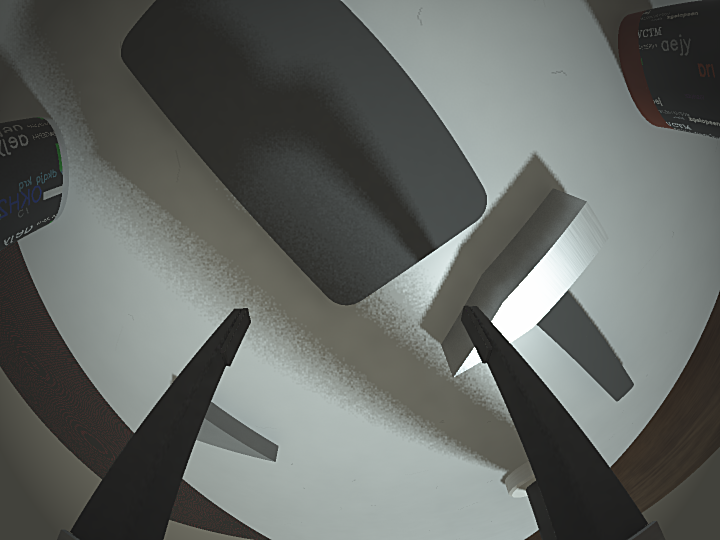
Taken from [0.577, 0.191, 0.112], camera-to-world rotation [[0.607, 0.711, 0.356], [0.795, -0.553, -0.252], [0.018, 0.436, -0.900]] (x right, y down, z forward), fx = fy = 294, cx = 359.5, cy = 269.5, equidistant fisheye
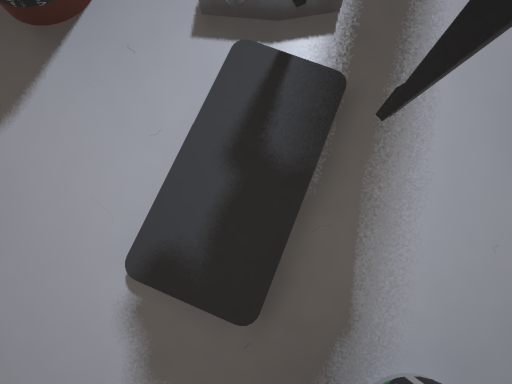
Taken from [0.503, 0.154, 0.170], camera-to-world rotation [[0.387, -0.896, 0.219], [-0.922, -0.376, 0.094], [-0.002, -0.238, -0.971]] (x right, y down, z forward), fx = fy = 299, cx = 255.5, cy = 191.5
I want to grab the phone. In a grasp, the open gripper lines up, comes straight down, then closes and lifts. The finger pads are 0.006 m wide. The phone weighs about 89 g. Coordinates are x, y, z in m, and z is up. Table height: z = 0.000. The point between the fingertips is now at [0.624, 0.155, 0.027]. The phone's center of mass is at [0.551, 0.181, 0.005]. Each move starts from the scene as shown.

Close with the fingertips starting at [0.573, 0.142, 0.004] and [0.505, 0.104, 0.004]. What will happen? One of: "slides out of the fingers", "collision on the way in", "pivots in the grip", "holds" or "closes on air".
collision on the way in

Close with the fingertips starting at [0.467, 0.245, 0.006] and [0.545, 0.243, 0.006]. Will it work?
No
